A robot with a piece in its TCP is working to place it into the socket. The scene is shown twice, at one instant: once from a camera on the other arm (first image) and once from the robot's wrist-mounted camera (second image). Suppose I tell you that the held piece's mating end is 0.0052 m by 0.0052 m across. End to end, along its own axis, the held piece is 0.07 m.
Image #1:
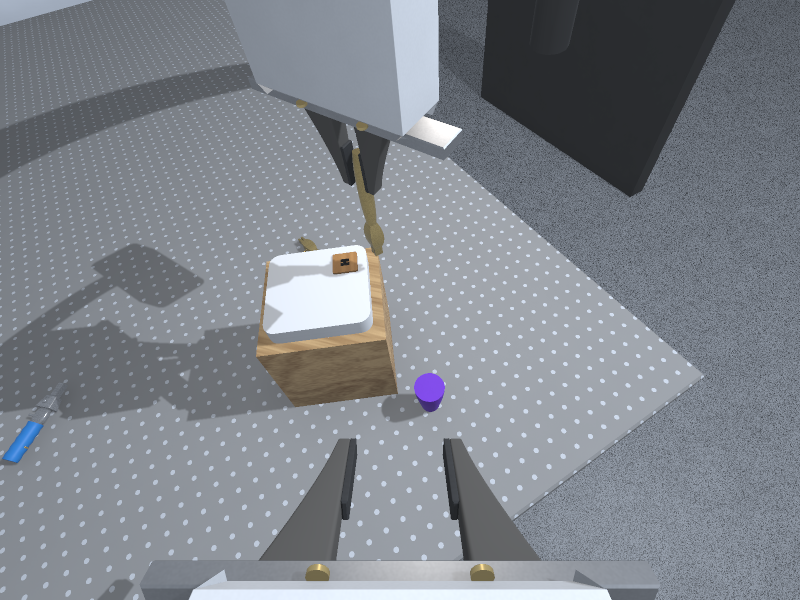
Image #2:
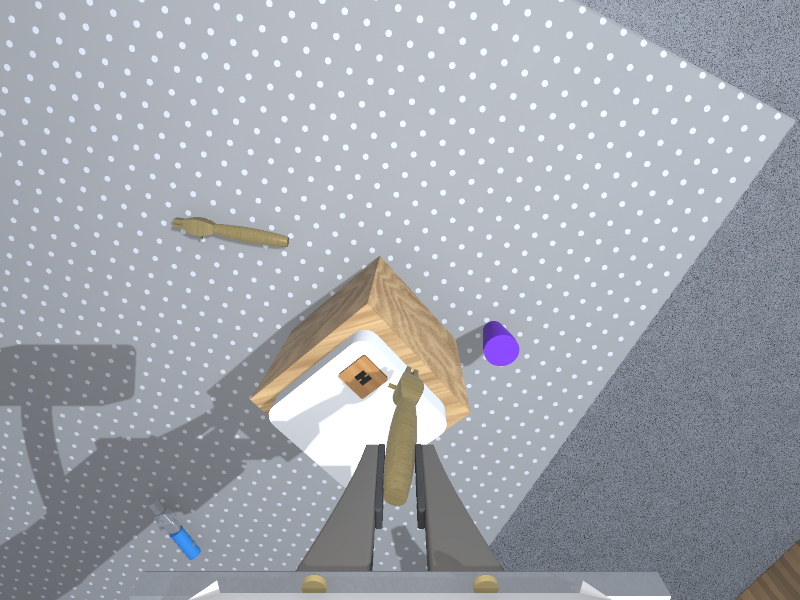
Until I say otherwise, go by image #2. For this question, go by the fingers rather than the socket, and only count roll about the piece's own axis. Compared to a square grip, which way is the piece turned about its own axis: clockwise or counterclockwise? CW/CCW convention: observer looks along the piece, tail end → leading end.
Clockwise
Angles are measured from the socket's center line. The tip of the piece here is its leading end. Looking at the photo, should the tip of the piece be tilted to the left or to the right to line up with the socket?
To the left.
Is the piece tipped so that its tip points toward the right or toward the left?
Its tip points toward the right.
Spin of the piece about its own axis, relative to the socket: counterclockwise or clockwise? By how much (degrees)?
Counterclockwise, 26°
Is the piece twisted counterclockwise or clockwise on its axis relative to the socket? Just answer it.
Counterclockwise
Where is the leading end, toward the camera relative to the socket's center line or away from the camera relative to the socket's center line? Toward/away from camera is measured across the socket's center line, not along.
Toward
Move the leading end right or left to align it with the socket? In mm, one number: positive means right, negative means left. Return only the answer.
-20.3
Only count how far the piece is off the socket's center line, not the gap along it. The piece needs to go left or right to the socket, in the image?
Left
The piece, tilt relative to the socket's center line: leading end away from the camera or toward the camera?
Away
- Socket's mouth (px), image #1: (344, 262)
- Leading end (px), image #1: (377, 252)
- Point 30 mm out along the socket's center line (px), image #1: (335, 229)
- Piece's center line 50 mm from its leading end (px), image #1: (364, 185)
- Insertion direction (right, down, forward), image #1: [0.08, 0.58, 0.81]
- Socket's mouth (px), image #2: (363, 377)
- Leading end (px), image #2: (410, 372)
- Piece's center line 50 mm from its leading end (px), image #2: (401, 449)
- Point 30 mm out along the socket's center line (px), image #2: (354, 418)
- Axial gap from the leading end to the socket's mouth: 12.1 mm
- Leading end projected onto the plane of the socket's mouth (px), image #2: (410, 358)
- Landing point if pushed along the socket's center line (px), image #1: (379, 264)
